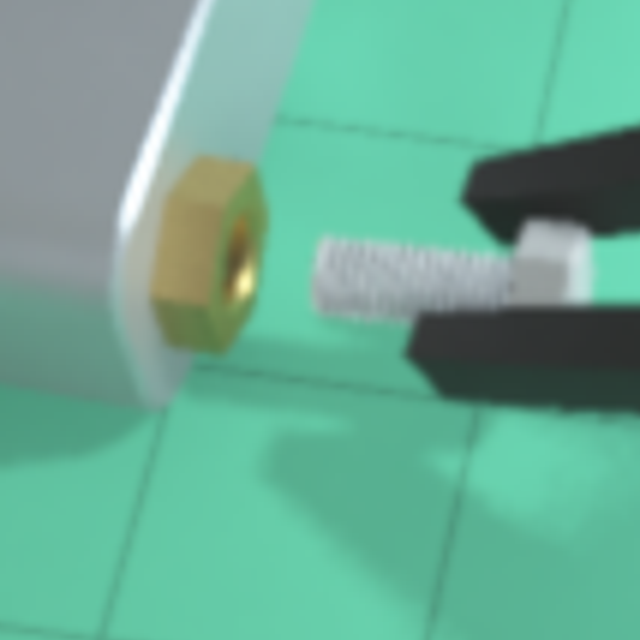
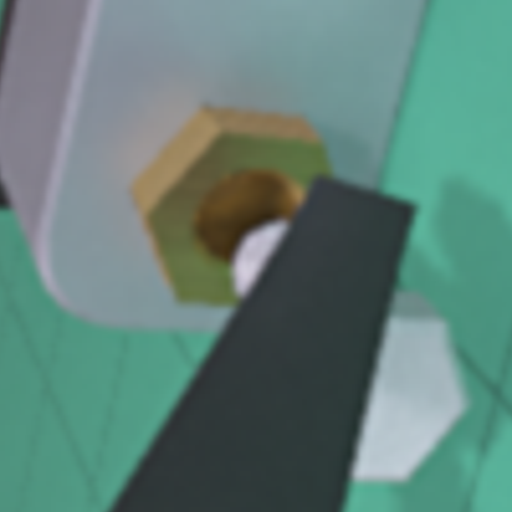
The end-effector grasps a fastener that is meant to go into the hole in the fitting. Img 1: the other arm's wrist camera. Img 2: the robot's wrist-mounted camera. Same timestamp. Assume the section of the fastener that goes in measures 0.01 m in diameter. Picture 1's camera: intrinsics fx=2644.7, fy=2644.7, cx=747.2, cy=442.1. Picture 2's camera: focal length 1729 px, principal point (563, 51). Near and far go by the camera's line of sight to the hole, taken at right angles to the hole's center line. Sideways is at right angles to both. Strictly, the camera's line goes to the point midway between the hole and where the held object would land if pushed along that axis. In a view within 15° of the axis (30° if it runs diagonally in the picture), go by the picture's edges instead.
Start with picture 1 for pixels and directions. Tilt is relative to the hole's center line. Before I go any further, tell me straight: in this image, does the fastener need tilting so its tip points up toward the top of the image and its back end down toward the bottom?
Yes
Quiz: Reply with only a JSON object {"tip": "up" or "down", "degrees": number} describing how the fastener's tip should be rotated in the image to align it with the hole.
{"tip": "up", "degrees": 4}
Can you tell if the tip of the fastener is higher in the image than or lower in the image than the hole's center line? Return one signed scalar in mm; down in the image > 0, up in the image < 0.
0
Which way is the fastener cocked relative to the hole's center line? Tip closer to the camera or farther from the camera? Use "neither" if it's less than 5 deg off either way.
neither
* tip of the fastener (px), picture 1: (321, 275)
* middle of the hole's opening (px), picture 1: (240, 260)
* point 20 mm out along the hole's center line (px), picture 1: (402, 289)
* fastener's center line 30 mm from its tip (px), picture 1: (570, 301)
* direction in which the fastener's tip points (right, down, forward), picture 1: [-0.99, -0.10, 0.07]
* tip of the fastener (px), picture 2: (279, 265)
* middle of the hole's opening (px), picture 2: (251, 222)
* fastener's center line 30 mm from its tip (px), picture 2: (376, 397)
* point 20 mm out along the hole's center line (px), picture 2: (309, 310)
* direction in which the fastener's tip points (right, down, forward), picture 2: [-0.43, -0.28, 0.86]
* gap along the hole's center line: 10 mm
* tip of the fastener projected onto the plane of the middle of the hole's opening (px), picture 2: (251, 223)
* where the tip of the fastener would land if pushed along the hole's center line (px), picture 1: (239, 261)
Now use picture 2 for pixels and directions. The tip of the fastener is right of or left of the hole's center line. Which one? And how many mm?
0 mm
